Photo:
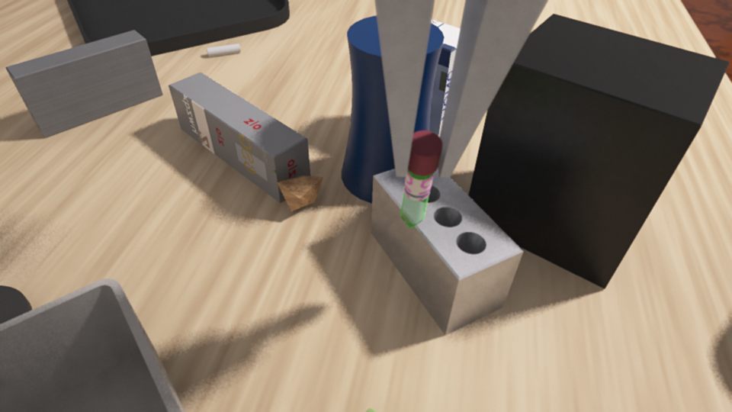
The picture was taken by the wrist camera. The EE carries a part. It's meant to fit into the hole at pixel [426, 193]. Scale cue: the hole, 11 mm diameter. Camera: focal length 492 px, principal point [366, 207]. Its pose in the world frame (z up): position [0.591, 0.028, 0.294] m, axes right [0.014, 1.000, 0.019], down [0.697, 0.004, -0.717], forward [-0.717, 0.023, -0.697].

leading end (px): [410, 225]
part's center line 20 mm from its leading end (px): [416, 194]
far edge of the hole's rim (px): [427, 184]
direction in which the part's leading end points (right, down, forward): [-0.02, 0.56, 0.82]
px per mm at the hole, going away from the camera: 1.7
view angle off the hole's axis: 48 deg
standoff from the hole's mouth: 2 mm
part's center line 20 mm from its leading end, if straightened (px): [415, 185]
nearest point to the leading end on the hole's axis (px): [427, 190]
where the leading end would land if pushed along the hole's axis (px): [410, 228]
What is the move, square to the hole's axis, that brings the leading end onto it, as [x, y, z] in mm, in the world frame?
[-19.6, 8.2, 0.0]
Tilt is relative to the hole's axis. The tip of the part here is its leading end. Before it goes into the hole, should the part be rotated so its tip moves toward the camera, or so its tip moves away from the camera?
It should be rotated so its tip moves toward the camera.
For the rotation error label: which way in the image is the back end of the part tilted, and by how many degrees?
Right, 2°
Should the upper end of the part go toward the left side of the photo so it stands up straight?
Yes
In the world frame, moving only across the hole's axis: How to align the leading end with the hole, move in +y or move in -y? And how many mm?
8 mm +y
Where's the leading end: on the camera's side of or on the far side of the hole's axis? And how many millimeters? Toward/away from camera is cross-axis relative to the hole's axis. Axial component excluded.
21 mm to the camera's side
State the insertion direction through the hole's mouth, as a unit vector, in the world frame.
[0.00, 0.00, -1.00]
